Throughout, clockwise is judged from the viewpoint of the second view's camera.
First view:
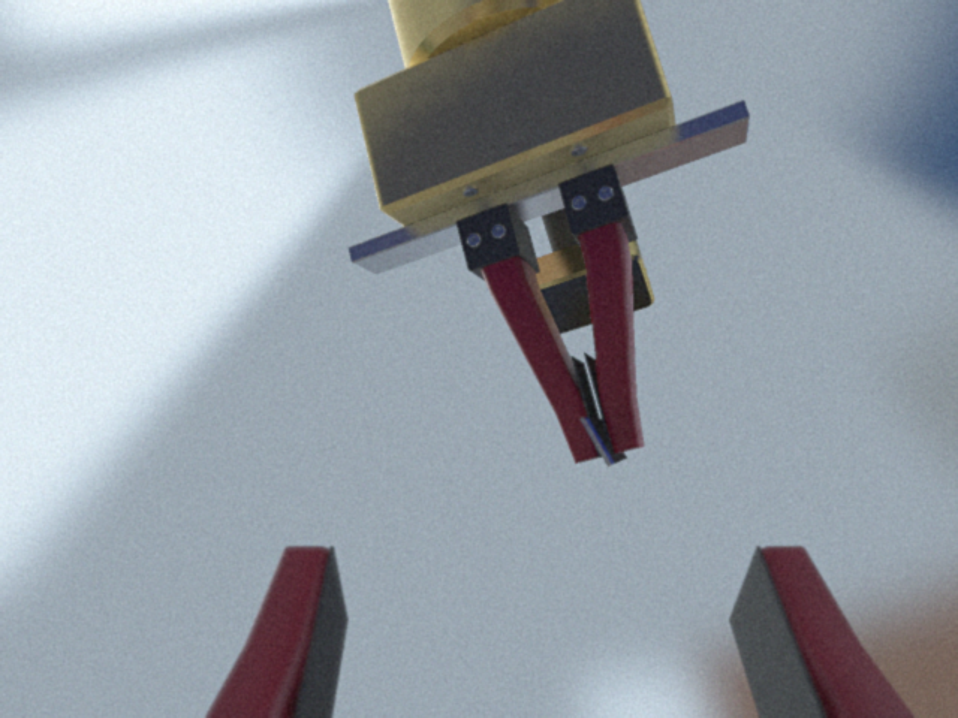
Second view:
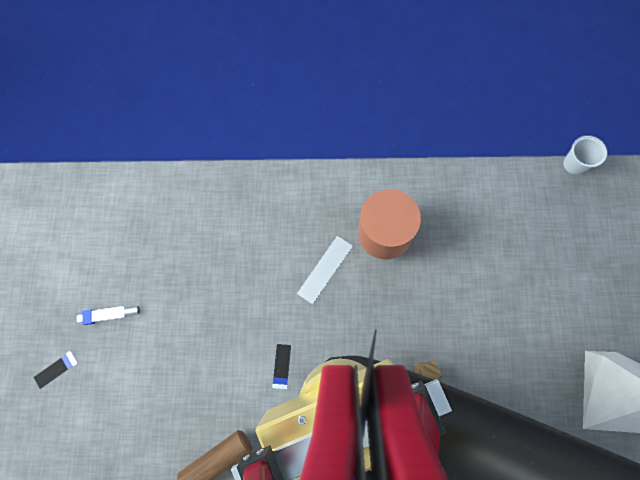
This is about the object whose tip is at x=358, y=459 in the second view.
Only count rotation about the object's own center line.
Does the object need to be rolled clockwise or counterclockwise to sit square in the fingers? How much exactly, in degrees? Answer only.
counterclockwise, 14.7°
